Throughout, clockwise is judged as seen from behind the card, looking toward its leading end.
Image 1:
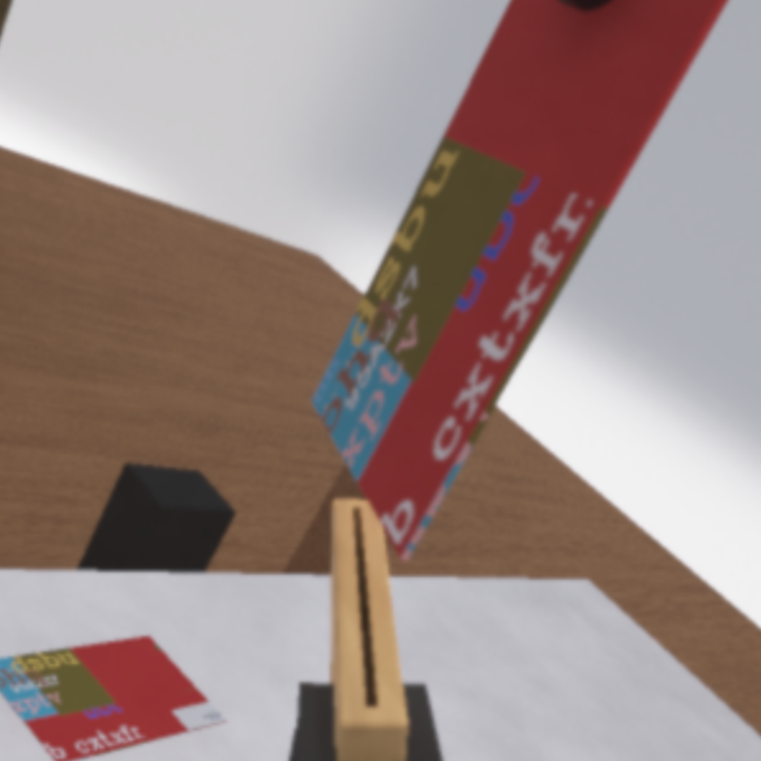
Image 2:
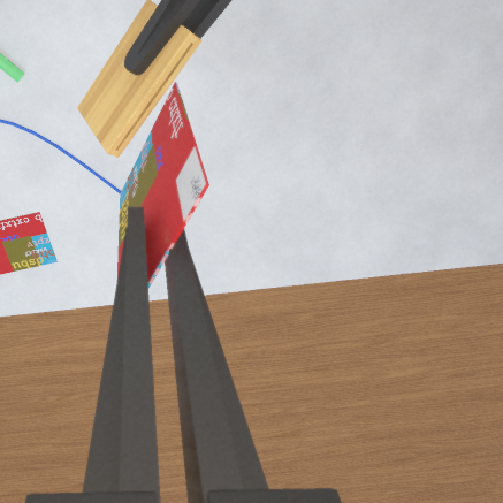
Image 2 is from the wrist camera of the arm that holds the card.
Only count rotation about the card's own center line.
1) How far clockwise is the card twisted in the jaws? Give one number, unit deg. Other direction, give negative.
24
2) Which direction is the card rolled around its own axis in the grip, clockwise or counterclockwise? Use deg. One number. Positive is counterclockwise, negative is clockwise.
-24
